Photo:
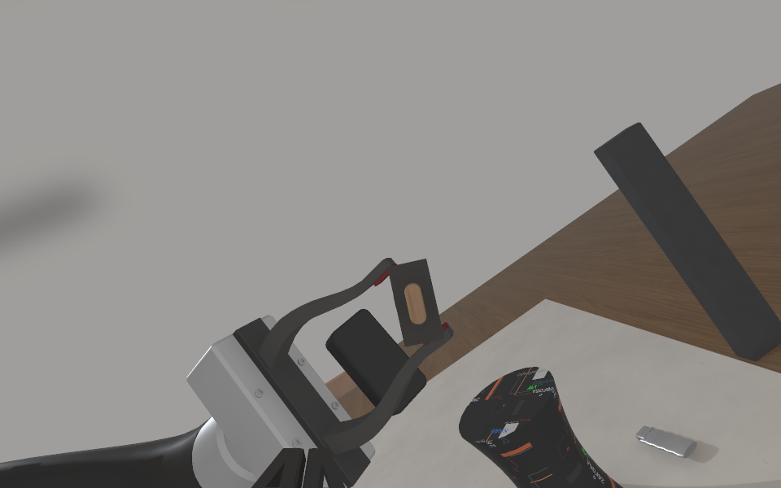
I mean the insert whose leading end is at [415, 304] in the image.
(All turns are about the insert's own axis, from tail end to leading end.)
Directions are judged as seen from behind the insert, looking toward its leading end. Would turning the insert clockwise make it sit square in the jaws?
Yes
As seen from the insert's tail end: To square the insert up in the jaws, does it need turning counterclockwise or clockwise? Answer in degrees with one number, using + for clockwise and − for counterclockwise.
+28
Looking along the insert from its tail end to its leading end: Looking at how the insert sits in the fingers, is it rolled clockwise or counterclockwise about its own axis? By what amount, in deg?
Counterclockwise, 28°
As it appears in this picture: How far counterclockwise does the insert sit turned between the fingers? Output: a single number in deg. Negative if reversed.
-28
